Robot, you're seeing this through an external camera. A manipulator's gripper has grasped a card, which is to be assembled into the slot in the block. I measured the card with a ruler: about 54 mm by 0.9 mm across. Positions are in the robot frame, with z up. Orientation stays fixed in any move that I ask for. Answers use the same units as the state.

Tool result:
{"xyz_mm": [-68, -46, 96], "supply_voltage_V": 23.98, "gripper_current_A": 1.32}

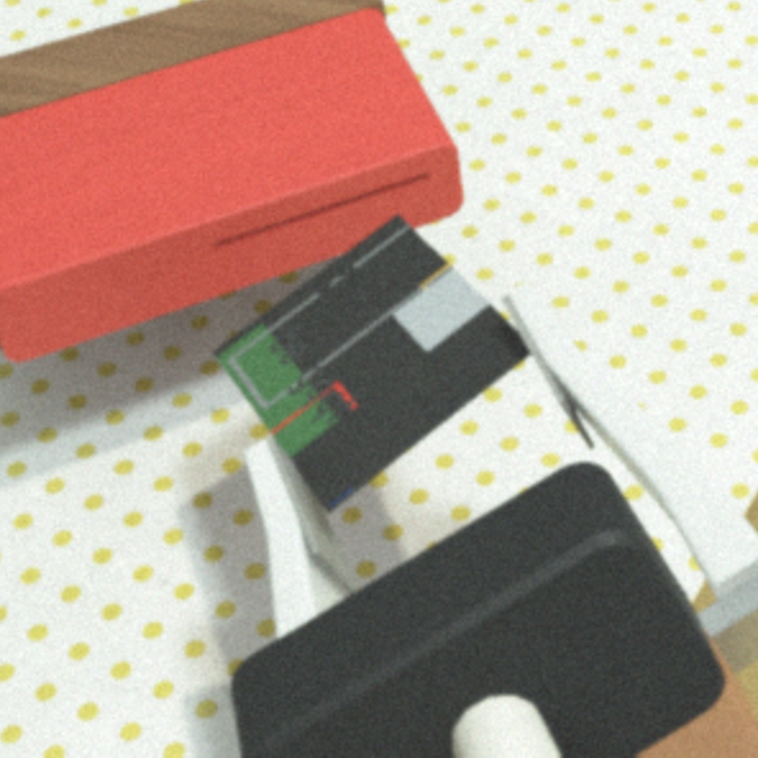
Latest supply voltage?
23.98 V

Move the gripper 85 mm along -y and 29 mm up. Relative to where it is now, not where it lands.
[0, -85, 29]
